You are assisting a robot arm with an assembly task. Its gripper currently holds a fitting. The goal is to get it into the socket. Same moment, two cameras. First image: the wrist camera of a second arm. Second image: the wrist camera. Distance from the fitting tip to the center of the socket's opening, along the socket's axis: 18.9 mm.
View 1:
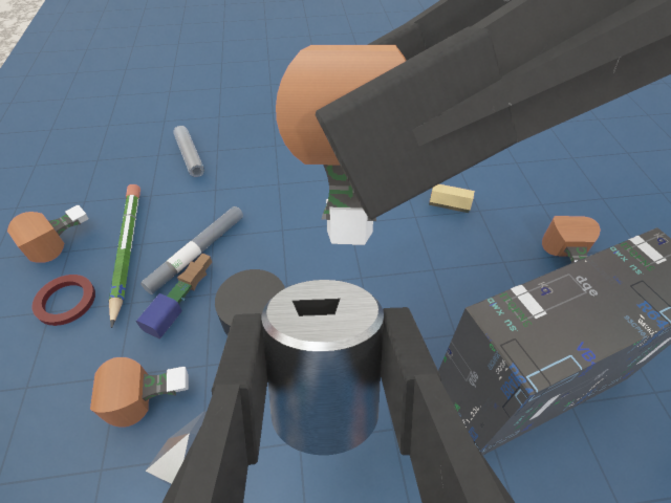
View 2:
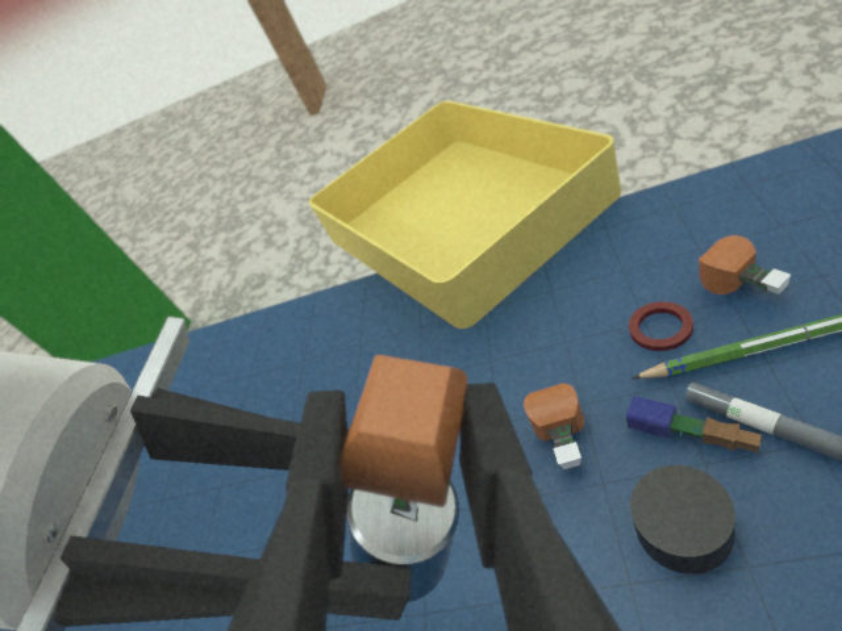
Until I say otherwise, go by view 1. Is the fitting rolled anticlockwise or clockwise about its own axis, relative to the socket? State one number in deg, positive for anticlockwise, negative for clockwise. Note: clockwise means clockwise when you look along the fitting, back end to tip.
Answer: -9
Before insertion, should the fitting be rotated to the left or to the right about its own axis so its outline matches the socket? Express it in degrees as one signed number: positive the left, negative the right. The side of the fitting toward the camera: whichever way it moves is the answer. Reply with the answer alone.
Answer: -9
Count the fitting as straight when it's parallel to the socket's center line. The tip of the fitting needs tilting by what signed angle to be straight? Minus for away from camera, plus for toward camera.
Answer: +2°
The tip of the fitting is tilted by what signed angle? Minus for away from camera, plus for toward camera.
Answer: -2°
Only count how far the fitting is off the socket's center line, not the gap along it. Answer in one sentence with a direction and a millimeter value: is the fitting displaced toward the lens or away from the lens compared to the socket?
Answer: It is displaced 0.7 mm away from the lens.
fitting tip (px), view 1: (348, 238)
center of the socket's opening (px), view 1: (316, 307)
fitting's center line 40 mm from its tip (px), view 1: (350, 56)
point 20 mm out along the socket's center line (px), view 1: (314, 236)
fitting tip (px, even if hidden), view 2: (406, 496)
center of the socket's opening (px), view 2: (405, 498)
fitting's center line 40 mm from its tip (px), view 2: (406, 403)
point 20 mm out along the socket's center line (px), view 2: (407, 463)
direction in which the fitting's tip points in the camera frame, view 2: [-0.02, 0.68, 0.73]
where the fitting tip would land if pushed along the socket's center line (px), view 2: (404, 527)
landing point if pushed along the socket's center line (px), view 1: (348, 305)
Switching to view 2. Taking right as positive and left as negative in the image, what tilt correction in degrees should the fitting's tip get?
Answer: -2°
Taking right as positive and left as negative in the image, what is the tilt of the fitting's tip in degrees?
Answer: 2°
